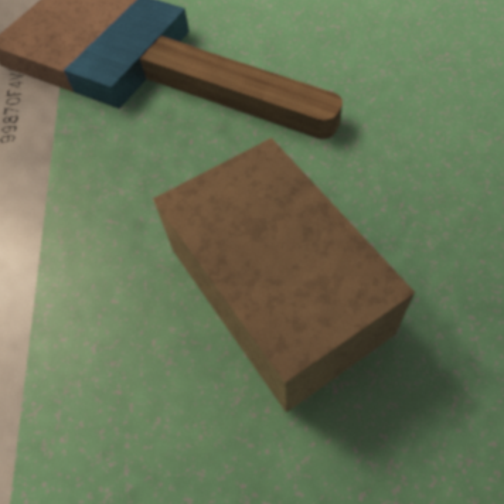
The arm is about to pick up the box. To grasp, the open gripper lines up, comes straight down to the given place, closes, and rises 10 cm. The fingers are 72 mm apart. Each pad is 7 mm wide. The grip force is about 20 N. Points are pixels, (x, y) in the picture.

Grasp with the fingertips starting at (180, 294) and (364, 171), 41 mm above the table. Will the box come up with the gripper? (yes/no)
no
